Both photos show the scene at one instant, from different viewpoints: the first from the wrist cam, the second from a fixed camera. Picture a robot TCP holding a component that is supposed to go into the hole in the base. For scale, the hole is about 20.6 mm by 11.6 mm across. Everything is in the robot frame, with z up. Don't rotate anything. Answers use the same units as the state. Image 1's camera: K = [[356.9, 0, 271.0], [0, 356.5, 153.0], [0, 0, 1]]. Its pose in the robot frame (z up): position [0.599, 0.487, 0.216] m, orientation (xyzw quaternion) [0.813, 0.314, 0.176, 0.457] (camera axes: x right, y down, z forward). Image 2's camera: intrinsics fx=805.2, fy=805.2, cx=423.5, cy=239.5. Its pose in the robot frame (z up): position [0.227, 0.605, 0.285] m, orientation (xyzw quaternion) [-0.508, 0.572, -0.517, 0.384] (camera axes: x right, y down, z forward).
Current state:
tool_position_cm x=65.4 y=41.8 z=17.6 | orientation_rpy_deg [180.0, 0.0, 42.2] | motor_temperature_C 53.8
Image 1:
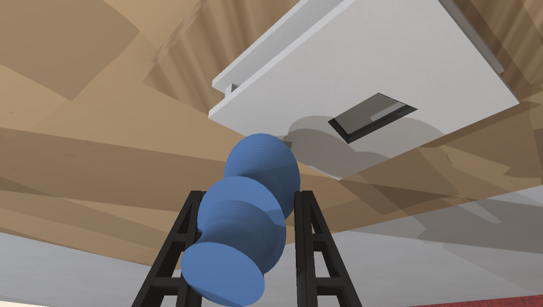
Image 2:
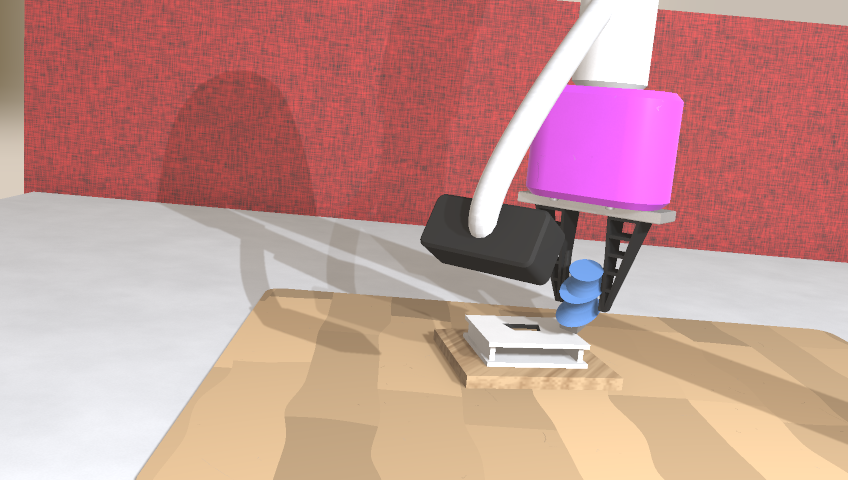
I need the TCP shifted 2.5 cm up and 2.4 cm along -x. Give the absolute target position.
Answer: x=63.0 y=41.8 z=20.1
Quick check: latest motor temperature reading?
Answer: 53.8 C
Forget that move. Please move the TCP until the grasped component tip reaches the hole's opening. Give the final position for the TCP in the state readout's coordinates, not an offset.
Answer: x=66.4 y=44.7 z=17.0
